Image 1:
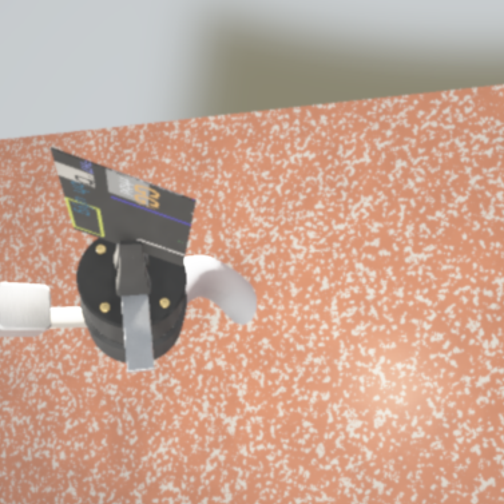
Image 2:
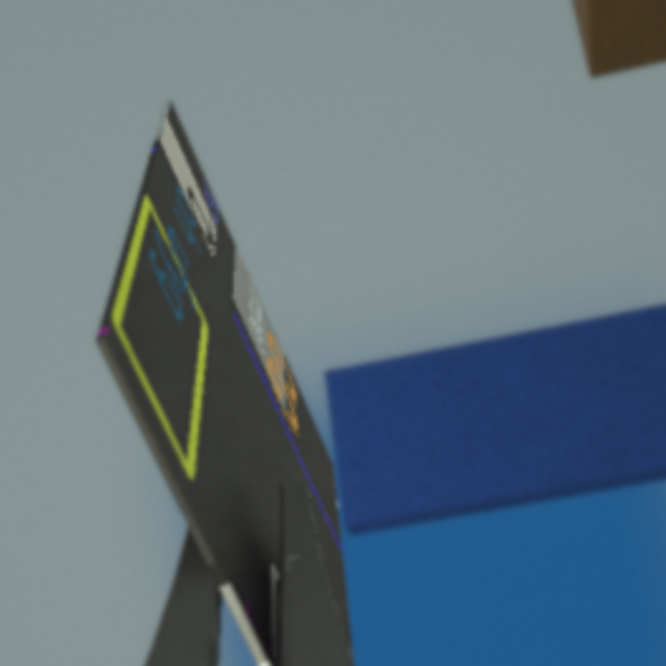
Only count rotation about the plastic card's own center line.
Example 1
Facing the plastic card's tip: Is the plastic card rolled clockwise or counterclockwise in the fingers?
clockwise
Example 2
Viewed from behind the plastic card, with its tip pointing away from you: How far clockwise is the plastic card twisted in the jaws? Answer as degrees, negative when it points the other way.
-23.8
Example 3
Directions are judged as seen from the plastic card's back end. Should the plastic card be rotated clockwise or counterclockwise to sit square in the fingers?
clockwise
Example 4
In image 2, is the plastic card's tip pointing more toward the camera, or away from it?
away
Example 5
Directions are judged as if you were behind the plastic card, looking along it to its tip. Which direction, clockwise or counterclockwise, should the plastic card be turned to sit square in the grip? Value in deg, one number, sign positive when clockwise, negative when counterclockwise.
23.8
